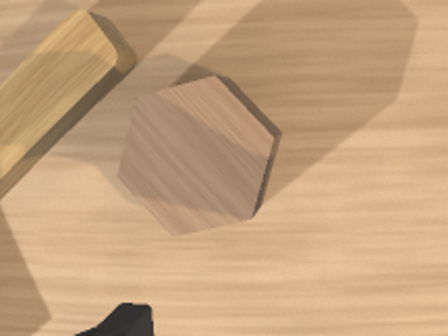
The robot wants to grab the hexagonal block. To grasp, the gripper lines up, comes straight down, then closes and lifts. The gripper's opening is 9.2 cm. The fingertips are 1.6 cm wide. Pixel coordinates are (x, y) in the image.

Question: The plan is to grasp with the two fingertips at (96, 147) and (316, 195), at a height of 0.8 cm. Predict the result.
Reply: It's held firmly, and lifts cleanly.
